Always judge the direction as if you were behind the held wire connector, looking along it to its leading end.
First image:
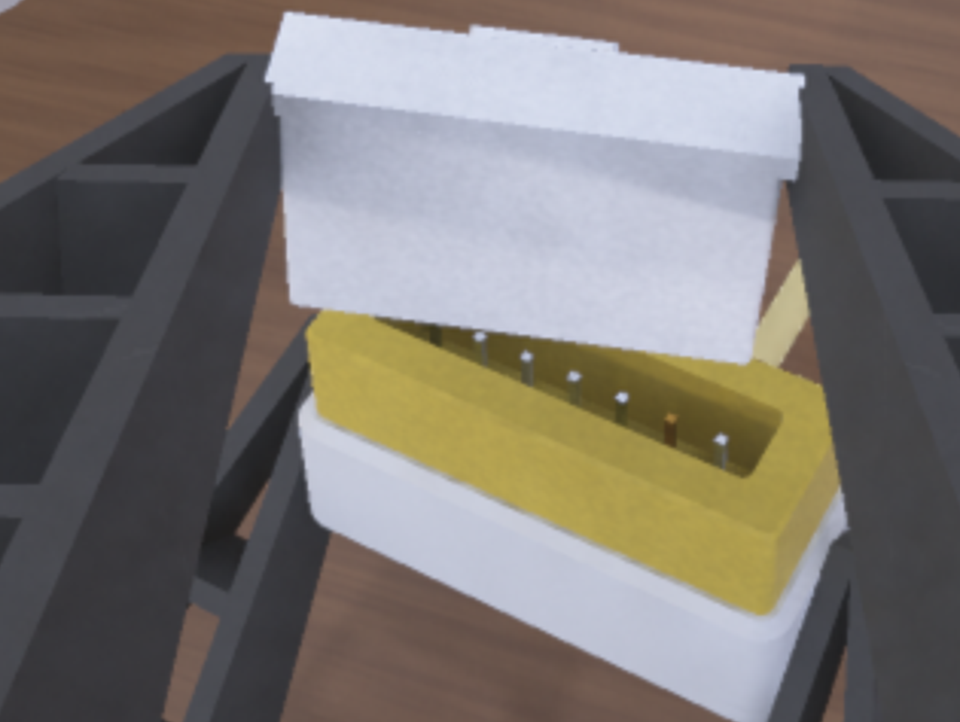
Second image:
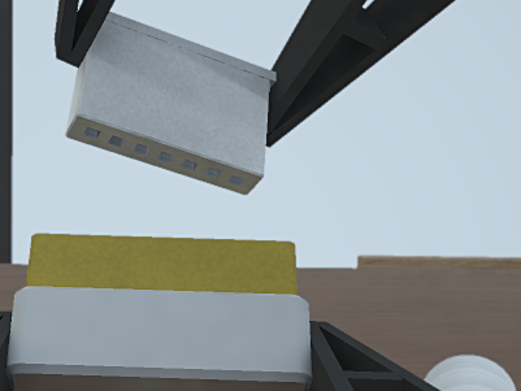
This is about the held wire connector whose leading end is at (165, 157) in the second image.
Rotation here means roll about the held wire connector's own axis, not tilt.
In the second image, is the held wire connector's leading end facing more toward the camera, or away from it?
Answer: Toward

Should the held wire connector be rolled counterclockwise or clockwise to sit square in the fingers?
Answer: Counterclockwise
